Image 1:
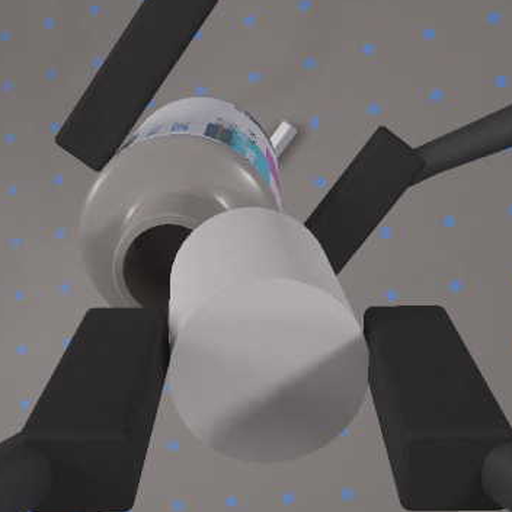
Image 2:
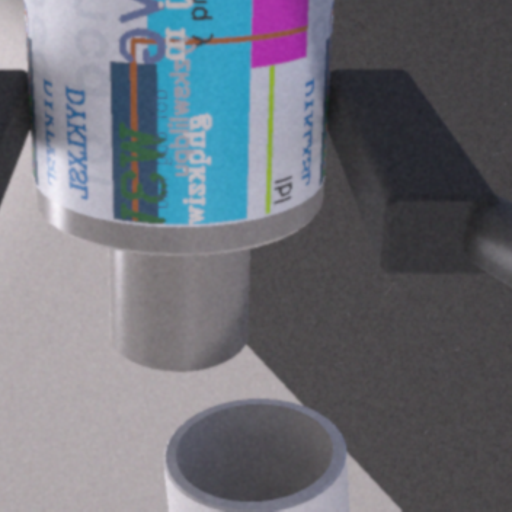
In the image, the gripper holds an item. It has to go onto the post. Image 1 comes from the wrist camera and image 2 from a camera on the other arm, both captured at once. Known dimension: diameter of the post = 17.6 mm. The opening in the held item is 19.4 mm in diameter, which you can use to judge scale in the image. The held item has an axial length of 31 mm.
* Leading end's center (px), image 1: (250, 285)
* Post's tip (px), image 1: (170, 271)
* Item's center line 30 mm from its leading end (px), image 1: (269, 371)
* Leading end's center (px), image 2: (253, 449)
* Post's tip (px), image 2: (178, 335)
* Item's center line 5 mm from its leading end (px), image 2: (256, 483)
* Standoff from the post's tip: 11.1 mm
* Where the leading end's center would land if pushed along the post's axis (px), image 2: (256, 370)
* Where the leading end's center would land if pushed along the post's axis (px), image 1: (251, 264)
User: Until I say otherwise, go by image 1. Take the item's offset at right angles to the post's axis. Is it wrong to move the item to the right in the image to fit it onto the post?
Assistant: Yes
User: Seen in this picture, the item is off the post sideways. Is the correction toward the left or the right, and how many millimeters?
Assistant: Toward the left, 11.8 mm
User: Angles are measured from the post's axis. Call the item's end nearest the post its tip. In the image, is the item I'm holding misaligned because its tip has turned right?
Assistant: No
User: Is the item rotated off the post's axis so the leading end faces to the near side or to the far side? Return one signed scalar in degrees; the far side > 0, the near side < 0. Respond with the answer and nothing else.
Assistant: -1
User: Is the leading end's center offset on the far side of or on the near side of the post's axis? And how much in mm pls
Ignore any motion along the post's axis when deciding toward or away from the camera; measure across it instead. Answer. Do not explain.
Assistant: Near side, 3.4 mm
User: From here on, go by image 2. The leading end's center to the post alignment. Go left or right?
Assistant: Left
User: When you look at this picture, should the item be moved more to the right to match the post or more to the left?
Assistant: left
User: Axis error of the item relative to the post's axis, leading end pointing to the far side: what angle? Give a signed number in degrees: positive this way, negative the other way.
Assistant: +1
